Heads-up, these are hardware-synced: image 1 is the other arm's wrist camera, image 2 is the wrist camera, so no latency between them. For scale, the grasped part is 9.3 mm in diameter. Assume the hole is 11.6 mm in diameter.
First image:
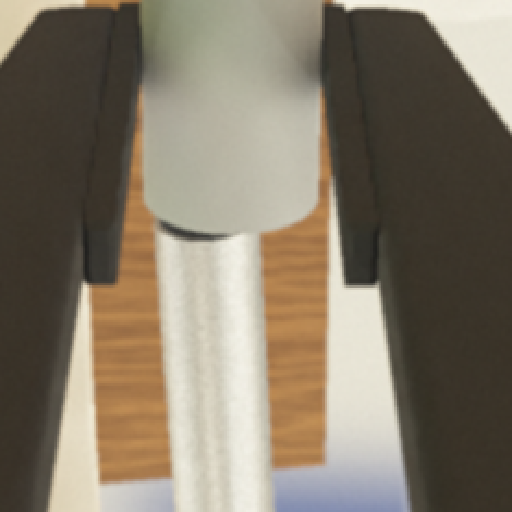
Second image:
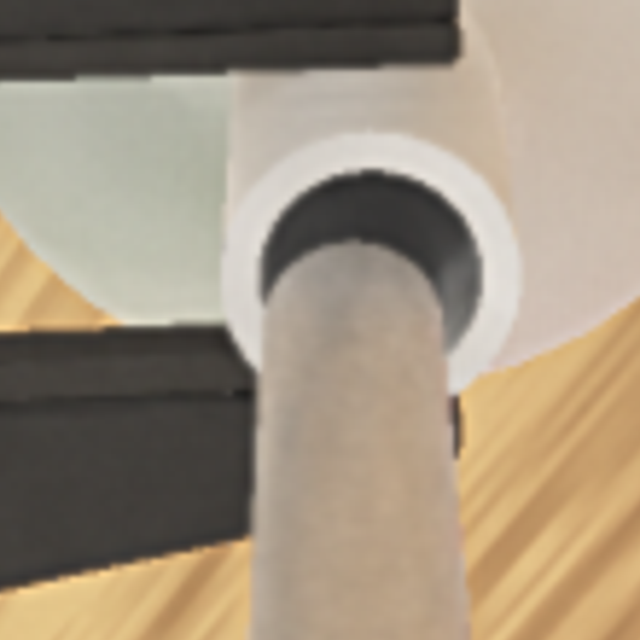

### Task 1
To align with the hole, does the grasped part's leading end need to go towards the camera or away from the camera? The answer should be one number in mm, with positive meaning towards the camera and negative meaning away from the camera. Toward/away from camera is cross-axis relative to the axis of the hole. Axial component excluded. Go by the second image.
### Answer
2
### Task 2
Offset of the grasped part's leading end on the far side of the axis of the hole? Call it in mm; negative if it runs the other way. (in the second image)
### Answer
2
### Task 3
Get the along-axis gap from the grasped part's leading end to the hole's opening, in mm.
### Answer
2 mm
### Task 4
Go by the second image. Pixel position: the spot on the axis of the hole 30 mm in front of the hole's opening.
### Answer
(376, 499)
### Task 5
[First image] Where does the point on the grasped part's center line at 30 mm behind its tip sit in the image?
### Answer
(224, 502)
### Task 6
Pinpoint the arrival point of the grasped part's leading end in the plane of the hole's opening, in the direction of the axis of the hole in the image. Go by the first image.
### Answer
(205, 198)
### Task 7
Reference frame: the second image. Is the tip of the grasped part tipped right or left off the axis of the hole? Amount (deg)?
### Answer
0°
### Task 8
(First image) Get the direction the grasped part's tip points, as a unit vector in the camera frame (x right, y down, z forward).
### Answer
[-0.05, -0.94, -0.33]
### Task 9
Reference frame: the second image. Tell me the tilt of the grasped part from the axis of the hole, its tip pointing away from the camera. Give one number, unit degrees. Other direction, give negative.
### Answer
3
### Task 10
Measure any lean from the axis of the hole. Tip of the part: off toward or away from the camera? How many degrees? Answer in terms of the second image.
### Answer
Away, 3°
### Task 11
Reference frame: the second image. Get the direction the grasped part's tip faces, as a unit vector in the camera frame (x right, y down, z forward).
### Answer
[0.00, -0.42, 0.91]
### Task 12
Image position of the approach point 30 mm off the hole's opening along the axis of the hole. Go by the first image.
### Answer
(229, 480)
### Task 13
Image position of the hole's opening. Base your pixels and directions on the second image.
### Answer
(370, 278)
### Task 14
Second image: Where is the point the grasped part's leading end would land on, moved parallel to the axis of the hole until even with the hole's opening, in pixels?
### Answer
(352, 319)
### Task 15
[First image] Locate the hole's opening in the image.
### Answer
(230, 193)
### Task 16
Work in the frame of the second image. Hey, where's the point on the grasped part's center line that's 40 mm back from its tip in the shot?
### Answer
(358, 601)
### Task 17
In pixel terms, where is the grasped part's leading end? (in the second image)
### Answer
(352, 331)
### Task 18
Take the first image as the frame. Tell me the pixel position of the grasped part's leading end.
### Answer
(205, 216)
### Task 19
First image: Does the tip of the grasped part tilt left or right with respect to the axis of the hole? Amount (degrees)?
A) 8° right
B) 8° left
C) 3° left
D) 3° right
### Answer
C
